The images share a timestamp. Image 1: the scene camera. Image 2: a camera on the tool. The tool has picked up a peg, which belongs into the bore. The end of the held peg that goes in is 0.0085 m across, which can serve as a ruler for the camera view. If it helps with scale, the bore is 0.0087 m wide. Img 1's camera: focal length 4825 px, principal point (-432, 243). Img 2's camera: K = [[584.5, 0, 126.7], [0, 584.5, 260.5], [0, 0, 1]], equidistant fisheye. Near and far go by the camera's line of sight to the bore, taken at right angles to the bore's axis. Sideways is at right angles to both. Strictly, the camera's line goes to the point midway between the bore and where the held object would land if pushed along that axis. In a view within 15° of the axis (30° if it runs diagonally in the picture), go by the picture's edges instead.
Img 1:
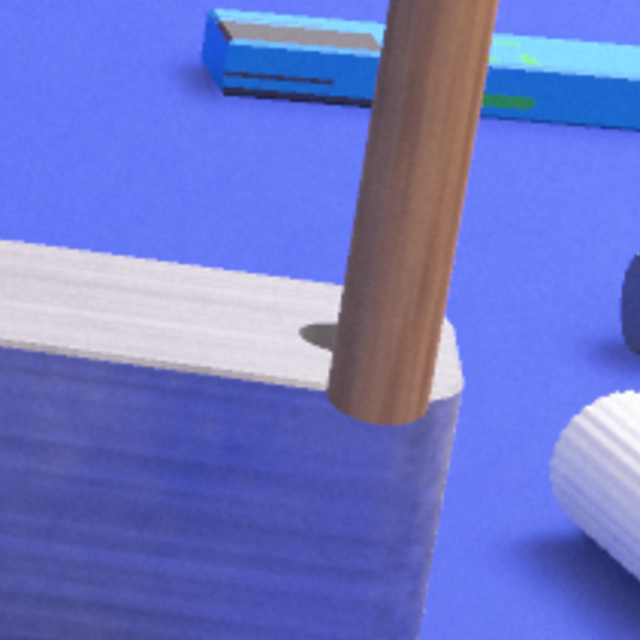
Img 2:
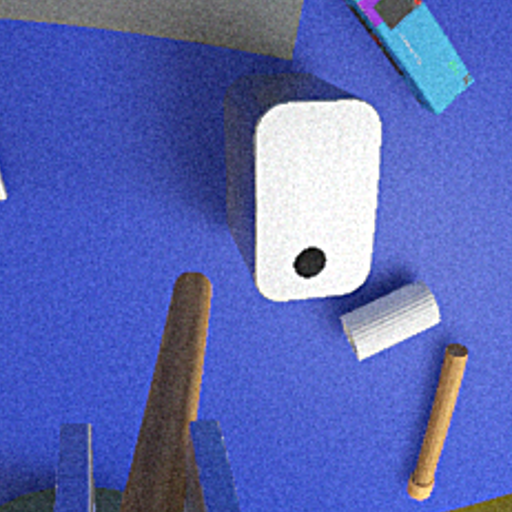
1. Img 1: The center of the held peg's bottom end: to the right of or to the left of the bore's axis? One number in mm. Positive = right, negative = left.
3

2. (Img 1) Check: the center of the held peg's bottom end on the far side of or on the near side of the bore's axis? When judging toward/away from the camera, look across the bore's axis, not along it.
near side

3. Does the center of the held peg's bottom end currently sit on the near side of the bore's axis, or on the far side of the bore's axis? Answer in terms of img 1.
near side

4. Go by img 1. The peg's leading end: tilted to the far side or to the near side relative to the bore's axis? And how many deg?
far side, 13°

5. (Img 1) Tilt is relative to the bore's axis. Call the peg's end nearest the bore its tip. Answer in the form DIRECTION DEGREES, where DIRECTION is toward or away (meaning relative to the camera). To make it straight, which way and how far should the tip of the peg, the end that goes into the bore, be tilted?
toward 13
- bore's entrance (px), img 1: (347, 339)
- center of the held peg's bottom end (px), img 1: (377, 397)
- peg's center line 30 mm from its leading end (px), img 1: (430, 83)
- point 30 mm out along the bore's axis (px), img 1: (401, 18)
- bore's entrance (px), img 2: (310, 262)
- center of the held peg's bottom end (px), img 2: (192, 288)
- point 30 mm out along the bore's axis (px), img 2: (357, 334)
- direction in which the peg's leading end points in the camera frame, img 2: [0.18, -0.45, 0.88]
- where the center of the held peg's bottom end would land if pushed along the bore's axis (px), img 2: (189, 278)
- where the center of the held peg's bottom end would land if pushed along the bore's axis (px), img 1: (368, 449)
